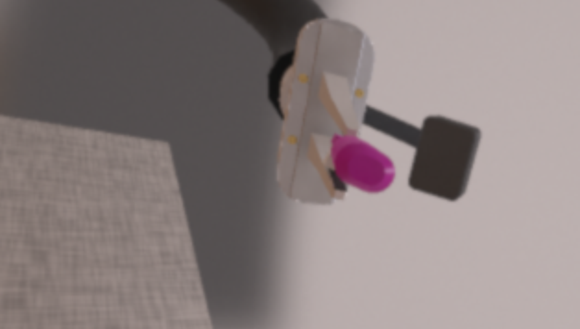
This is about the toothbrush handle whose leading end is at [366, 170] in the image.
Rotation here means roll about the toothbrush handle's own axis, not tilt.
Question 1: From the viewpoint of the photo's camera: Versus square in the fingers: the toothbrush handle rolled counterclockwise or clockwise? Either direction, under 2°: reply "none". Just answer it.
clockwise
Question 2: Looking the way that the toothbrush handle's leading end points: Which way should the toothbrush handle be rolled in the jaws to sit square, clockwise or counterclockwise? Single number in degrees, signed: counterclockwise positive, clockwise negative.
-15
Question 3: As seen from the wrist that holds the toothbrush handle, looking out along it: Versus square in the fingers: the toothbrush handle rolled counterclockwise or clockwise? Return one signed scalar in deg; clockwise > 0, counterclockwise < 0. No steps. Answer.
-15
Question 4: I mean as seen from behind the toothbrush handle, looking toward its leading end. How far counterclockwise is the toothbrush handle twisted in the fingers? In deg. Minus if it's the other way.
15
